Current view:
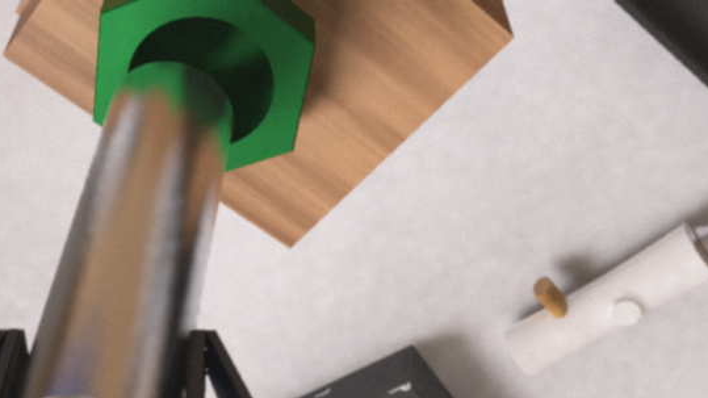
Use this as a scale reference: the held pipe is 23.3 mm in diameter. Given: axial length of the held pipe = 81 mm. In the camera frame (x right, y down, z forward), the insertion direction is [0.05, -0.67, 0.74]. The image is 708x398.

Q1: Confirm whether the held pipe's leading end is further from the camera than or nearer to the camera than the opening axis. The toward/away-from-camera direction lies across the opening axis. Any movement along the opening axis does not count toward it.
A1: Further

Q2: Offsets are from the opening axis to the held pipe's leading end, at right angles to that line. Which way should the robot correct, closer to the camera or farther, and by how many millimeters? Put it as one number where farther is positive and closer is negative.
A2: -5.0 mm

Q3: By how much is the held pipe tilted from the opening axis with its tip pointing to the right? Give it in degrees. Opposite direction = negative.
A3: 2.5

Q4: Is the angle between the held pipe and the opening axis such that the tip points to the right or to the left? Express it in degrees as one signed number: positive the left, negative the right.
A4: -2.5

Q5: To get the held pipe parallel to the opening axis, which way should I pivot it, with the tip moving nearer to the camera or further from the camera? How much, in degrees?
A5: 4.2° further

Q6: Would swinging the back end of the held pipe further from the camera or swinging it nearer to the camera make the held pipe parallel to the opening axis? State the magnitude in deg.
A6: 4.2° nearer
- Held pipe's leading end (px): (171, 115)
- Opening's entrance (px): (200, 85)
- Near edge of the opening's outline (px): (211, 17)
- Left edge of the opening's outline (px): (127, 73)
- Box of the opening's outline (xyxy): [127, 16, 274, 148]
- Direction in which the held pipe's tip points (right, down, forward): [0.10, -0.71, 0.70]
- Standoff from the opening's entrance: 4.0 mm
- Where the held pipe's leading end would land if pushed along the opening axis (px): (173, 104)
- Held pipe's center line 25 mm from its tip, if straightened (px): (158, 191)
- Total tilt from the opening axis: 4.9°
